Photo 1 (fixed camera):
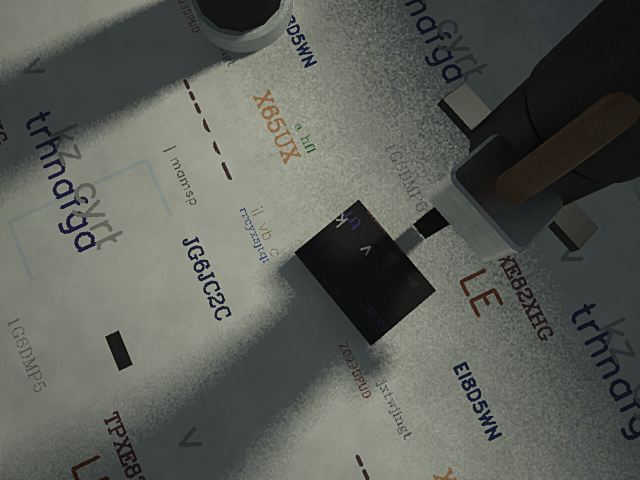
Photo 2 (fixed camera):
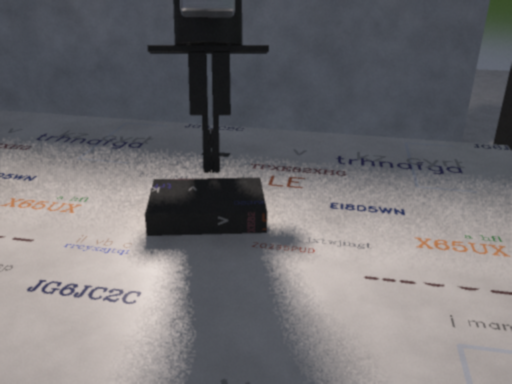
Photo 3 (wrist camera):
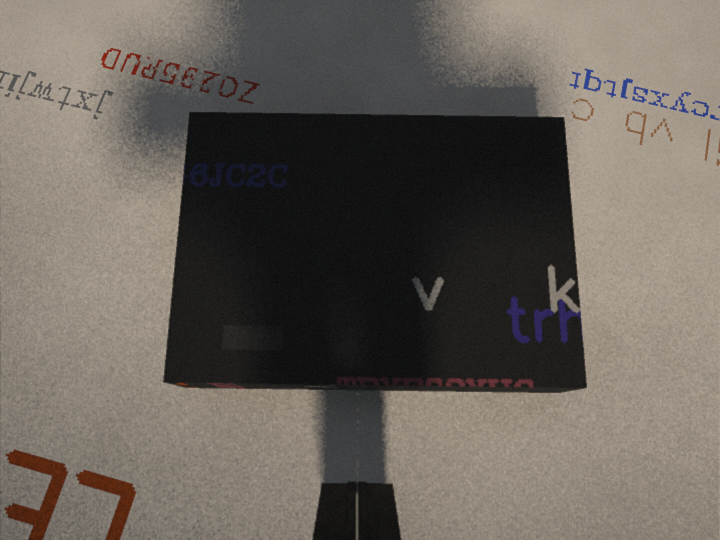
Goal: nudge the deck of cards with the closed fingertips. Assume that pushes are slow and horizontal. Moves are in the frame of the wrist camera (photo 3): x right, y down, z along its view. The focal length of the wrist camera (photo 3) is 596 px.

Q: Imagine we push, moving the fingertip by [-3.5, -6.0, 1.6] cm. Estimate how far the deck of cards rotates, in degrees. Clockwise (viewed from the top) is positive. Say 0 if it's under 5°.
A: 36

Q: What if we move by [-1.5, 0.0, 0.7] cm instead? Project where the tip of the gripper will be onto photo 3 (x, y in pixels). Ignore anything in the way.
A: [292, 502]

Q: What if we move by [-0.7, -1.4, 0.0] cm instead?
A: [323, 453]
